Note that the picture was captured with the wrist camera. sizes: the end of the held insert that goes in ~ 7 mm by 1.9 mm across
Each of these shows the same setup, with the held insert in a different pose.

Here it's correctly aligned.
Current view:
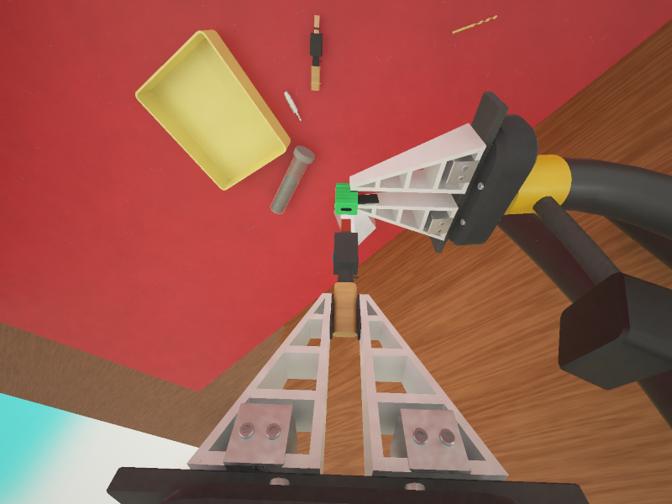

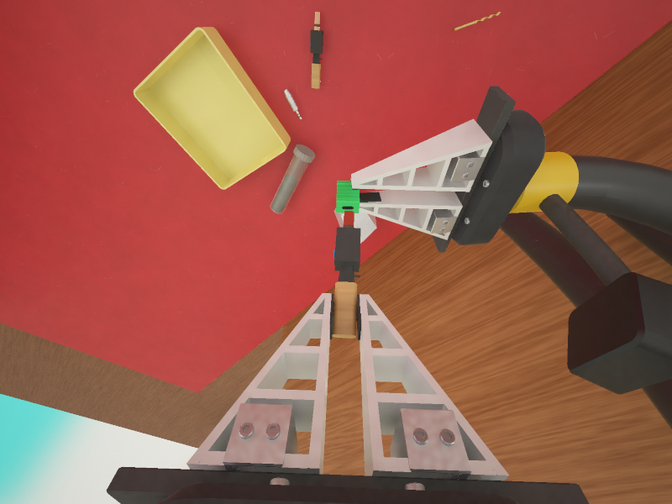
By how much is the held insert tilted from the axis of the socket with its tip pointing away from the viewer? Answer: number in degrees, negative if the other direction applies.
-7
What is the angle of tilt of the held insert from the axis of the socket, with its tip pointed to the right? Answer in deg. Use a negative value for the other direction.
2
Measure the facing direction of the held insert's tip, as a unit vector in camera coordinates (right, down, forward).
[0.06, -0.84, 0.53]

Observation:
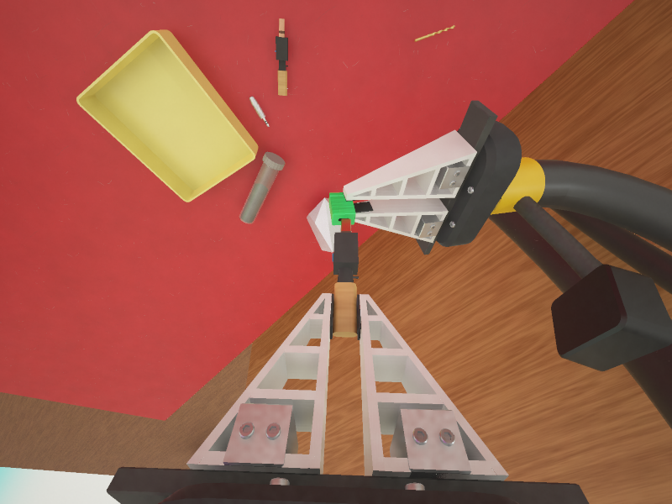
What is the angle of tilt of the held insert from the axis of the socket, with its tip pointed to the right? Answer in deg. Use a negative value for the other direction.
8
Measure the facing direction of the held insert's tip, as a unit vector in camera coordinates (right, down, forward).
[0.03, -0.77, 0.64]

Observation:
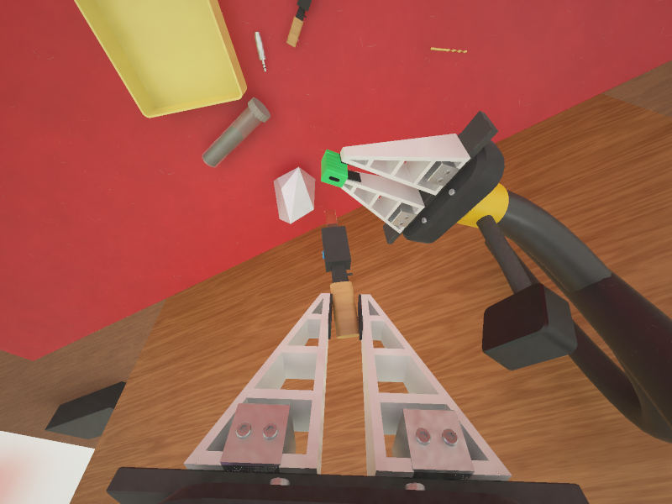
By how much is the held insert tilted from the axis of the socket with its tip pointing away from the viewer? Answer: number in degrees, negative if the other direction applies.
-6
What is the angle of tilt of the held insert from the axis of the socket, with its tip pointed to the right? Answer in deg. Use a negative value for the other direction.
-6
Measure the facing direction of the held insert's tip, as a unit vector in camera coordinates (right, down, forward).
[-0.13, -0.85, 0.50]

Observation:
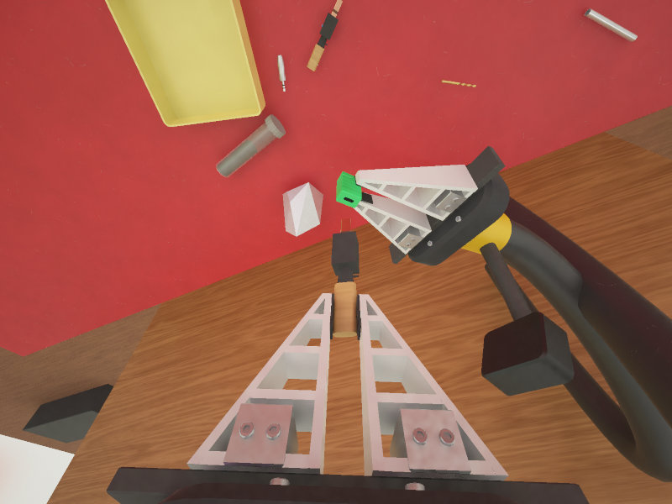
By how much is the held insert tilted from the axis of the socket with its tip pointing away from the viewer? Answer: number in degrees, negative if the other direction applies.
0
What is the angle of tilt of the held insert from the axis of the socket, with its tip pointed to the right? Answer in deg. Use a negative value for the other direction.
0
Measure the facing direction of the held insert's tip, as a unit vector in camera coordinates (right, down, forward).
[0.03, -0.77, 0.64]

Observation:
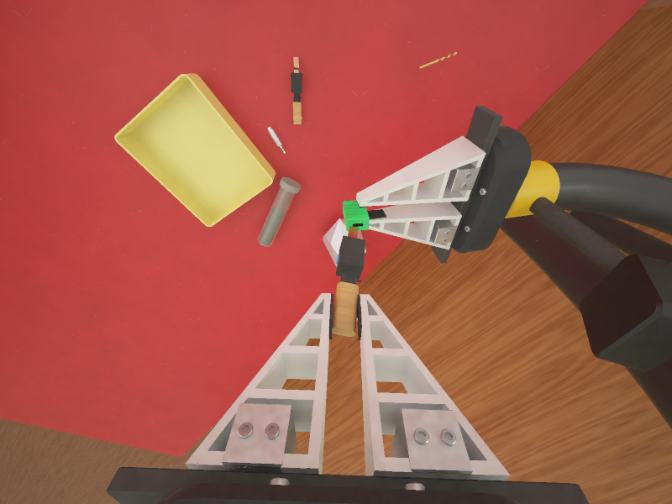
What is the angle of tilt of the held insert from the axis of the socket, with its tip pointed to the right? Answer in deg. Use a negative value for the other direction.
12
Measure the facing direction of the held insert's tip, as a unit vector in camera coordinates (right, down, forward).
[0.11, -0.69, 0.72]

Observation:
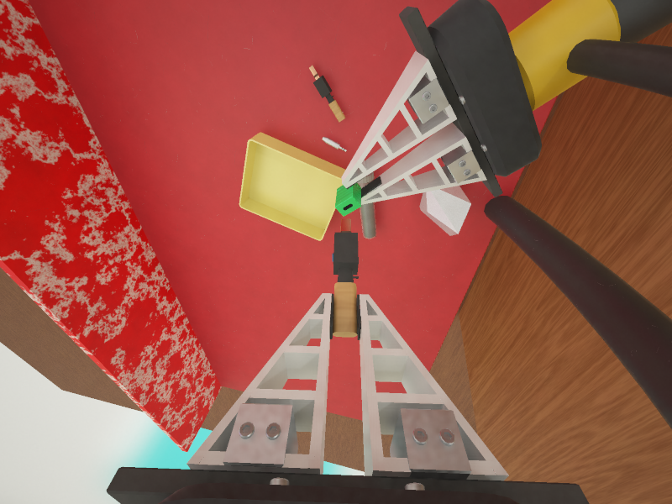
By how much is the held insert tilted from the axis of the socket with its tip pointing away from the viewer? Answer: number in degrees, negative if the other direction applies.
-4
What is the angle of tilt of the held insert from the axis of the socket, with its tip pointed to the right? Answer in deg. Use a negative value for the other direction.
-2
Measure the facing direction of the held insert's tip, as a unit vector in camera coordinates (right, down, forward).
[0.03, -0.77, 0.64]

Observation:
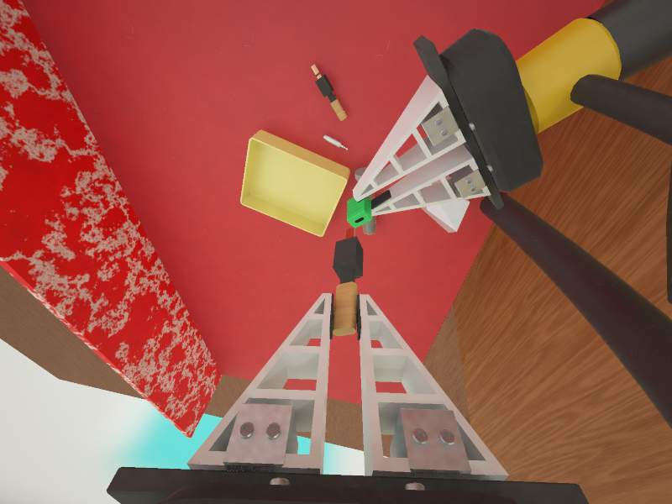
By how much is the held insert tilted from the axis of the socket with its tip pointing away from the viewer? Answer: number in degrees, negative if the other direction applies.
7
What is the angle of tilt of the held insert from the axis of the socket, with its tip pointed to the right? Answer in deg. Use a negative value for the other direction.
2
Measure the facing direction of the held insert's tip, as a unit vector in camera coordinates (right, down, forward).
[0.08, -0.67, 0.74]
